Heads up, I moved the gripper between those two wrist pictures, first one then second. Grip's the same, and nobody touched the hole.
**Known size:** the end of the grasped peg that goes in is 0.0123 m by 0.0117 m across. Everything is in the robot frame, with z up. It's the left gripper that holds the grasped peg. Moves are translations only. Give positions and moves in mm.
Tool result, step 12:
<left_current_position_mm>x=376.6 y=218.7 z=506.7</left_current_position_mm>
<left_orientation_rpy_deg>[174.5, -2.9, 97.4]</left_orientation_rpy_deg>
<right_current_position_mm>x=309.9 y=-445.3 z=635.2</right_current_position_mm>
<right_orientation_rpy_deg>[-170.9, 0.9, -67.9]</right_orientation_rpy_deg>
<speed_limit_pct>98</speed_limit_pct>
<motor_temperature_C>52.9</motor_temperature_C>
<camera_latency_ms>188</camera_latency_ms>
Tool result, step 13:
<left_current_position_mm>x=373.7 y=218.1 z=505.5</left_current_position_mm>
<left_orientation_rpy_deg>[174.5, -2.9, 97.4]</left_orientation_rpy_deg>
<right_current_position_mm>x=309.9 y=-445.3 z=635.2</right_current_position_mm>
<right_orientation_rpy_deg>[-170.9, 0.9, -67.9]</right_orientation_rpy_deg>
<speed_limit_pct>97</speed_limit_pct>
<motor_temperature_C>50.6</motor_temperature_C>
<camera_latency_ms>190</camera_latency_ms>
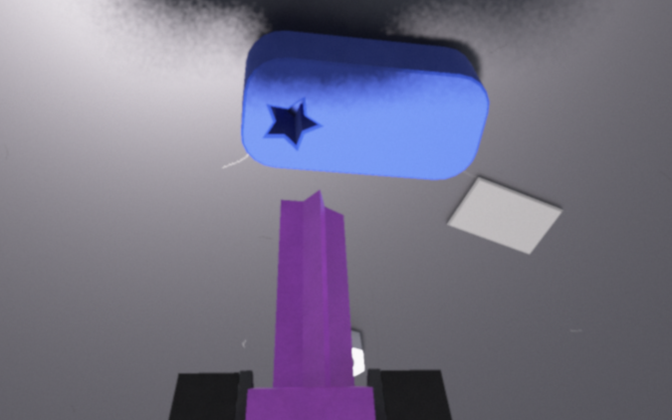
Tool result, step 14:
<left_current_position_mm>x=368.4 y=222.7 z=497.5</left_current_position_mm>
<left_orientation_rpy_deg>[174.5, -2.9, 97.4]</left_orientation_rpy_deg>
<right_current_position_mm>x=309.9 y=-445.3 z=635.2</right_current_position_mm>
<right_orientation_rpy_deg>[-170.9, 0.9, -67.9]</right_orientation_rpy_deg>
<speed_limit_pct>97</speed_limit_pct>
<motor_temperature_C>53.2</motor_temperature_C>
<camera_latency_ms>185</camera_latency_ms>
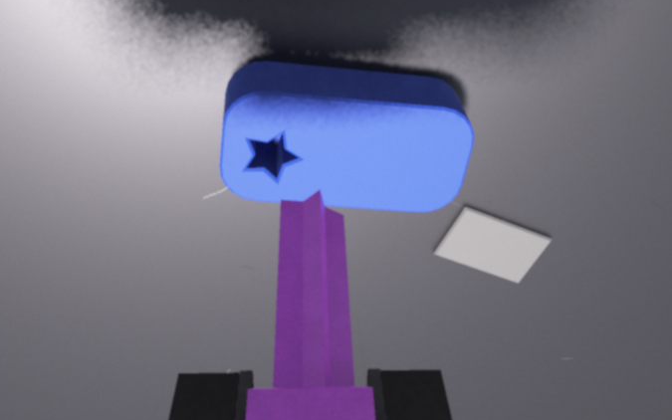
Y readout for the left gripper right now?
222.7

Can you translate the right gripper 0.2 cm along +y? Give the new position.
x=309.9 y=-443.3 z=635.2
